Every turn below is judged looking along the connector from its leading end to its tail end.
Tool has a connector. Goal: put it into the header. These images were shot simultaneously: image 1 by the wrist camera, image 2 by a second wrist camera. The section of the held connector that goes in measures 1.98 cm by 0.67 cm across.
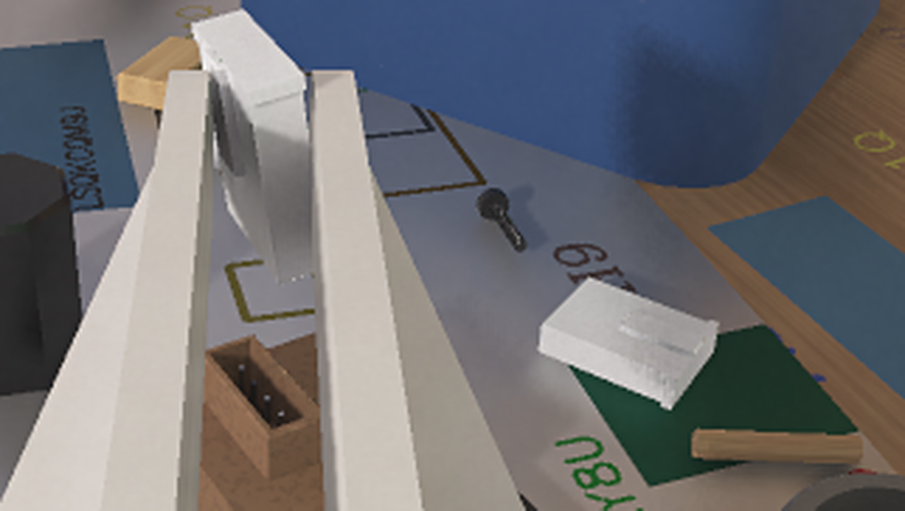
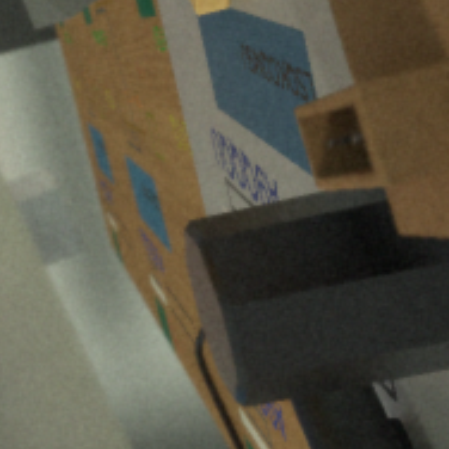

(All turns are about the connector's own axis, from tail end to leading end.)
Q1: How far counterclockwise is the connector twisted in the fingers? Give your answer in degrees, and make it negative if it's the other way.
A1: -20
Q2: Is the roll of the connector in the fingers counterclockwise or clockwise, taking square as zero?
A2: Clockwise
